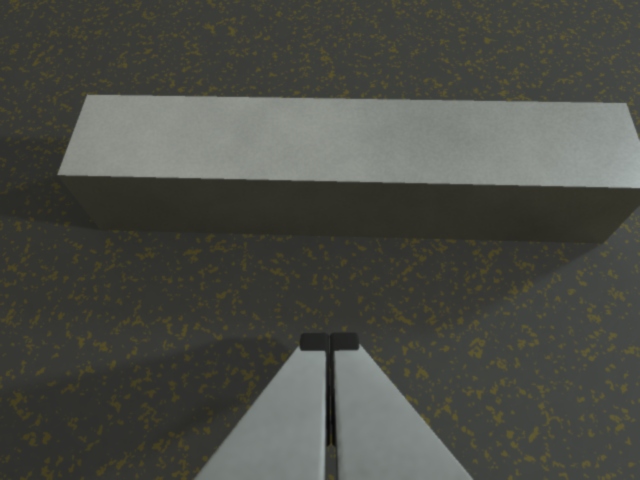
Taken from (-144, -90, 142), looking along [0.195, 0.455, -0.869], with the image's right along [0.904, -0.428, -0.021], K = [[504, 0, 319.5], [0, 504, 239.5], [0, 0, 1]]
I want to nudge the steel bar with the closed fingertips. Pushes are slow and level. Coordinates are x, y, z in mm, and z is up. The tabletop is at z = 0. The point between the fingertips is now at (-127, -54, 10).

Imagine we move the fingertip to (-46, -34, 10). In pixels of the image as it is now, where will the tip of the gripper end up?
(533, 189)

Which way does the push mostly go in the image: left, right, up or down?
right

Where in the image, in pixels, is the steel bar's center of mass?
(348, 170)

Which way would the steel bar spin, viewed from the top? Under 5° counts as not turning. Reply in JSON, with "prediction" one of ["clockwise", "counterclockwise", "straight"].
{"prediction": "counterclockwise"}
